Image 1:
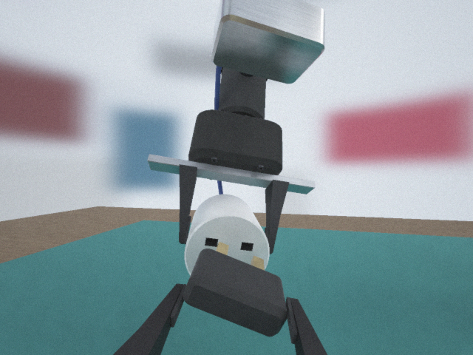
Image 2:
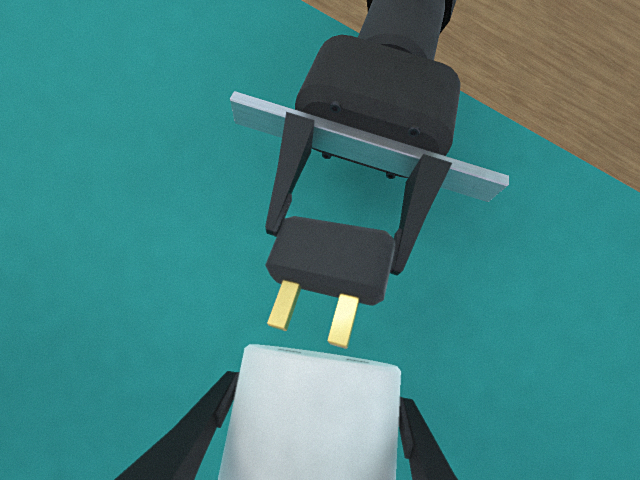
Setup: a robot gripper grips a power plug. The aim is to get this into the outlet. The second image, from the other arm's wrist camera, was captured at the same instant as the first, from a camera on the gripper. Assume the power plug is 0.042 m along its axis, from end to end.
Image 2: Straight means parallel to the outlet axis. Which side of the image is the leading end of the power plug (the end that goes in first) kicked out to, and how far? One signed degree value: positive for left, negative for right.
9°
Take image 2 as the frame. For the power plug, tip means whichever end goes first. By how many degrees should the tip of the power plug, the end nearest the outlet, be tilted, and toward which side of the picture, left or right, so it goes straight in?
9° to the right
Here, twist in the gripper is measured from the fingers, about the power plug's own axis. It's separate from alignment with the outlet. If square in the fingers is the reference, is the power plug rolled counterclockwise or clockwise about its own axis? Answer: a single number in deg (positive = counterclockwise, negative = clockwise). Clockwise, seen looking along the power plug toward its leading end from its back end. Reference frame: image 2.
-17
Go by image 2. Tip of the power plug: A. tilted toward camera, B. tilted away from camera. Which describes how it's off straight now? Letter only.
A
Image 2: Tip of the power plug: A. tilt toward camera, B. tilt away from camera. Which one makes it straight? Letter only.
B
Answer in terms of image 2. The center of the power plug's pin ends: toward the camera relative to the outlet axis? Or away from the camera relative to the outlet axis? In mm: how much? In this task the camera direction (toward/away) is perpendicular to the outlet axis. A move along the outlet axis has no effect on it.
Away, 2.1 mm
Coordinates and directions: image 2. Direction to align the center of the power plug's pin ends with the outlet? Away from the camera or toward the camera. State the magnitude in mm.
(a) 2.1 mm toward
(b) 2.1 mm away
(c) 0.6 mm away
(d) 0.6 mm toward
a
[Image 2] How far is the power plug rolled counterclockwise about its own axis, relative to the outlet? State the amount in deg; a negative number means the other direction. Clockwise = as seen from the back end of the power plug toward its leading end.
-12
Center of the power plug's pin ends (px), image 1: (240, 252)
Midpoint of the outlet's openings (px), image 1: (229, 244)
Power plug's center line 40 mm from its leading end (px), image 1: (234, 307)
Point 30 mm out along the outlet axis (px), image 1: (233, 272)
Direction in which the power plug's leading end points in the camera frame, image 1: [0.07, -0.24, 0.97]
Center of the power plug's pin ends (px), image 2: (306, 336)
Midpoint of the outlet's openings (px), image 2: (323, 355)
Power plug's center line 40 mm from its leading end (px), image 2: (337, 235)
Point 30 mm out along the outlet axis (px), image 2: (334, 266)
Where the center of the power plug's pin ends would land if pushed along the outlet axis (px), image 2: (303, 352)
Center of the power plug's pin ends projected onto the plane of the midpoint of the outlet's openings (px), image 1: (239, 248)
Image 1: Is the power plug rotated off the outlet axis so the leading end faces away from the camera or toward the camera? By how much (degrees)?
Toward, 3°
